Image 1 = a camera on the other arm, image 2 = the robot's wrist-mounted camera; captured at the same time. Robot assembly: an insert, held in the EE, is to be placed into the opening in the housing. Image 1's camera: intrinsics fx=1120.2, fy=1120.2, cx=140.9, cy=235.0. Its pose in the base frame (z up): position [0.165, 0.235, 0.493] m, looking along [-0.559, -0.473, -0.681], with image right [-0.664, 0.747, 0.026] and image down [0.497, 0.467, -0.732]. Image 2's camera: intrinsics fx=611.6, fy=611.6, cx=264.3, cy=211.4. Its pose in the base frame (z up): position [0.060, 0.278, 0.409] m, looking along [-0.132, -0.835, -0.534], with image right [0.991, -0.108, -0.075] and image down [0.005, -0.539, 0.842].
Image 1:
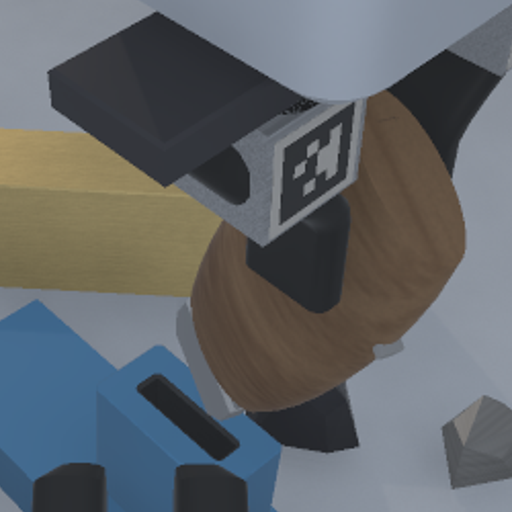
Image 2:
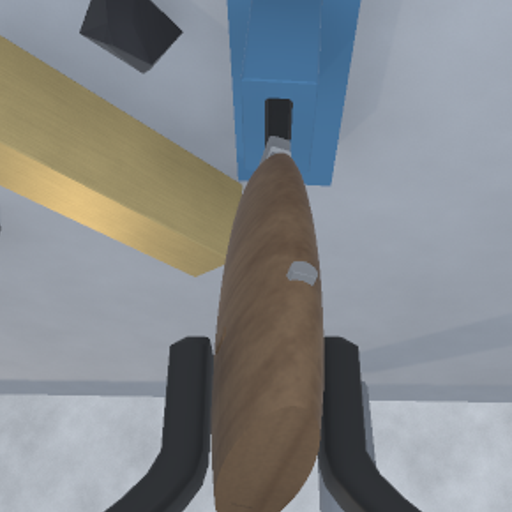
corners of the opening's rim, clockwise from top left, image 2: (268, 100), (289, 101), (286, 158), (267, 157)
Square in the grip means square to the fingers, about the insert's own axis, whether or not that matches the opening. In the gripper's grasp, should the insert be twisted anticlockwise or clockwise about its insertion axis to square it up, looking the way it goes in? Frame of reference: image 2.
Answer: Anticlockwise
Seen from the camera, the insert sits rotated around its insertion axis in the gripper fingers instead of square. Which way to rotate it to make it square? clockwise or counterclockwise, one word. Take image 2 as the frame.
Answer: counterclockwise
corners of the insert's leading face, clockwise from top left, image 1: (175, 333), (191, 328), (223, 409), (207, 414)
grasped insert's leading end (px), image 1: (199, 370)
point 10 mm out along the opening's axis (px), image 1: (189, 386)
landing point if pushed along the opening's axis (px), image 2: (269, 130)
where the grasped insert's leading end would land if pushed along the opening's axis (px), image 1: (195, 409)
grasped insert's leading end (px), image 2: (265, 167)
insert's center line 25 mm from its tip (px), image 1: (240, 332)
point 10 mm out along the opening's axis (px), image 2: (275, 159)
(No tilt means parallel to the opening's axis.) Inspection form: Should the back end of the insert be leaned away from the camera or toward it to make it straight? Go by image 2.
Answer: The back end should be leaned 26.1° away from the camera.
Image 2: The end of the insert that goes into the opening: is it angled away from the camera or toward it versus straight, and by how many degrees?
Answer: Away from the camera, 26.1°
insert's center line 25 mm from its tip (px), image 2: (265, 217)
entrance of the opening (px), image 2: (277, 131)
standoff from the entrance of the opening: 13 mm
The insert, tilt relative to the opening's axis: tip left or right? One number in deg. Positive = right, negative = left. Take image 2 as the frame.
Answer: -2.7
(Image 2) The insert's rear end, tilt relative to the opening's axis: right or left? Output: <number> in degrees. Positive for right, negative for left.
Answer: +2.7
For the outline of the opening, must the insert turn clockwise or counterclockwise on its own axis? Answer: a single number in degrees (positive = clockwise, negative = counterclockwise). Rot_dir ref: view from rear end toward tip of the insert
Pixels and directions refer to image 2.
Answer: -17.4
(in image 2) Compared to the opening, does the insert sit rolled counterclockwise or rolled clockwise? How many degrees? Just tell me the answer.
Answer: 17.4° clockwise
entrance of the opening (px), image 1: (187, 415)
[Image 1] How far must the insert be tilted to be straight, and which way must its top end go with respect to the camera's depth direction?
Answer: 20.8 degrees, top end away from the camera
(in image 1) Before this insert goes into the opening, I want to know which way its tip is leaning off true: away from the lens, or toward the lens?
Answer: Away from the lens
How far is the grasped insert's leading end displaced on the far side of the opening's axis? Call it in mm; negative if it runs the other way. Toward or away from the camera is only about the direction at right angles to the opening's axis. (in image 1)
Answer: +2
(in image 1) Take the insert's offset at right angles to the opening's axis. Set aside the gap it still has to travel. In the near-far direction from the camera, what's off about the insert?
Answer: It's too far from the camera.
